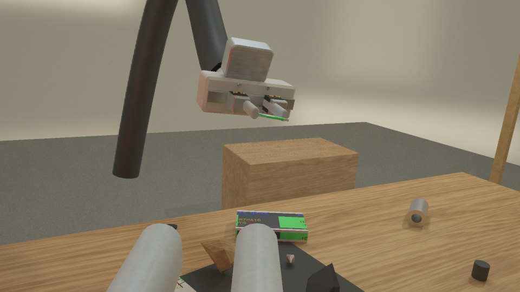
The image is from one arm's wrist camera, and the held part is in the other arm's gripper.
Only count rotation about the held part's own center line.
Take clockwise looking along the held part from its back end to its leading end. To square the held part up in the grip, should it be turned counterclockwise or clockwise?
Clockwise

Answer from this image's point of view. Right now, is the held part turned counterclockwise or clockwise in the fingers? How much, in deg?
5 degrees clockwise

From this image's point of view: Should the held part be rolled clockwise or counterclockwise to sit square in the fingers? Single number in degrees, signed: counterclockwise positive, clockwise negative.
+5

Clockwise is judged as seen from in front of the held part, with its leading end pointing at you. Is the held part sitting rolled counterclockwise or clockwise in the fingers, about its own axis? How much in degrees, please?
5 degrees clockwise
